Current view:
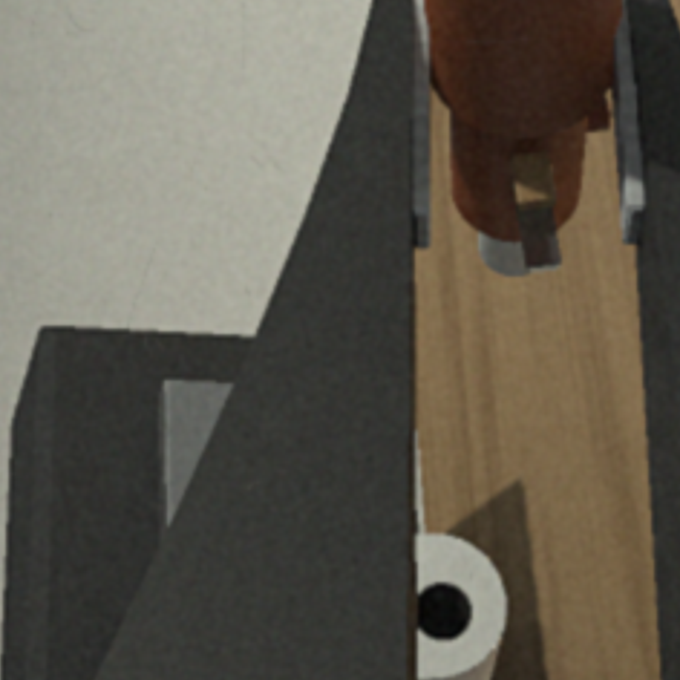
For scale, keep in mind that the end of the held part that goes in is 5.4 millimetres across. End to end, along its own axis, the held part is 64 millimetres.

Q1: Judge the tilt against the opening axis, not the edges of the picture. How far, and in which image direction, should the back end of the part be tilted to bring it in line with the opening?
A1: 4° to the right
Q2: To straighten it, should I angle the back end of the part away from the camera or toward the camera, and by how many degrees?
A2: Away from the camera, 5 degrees
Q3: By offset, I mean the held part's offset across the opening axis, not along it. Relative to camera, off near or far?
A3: Far
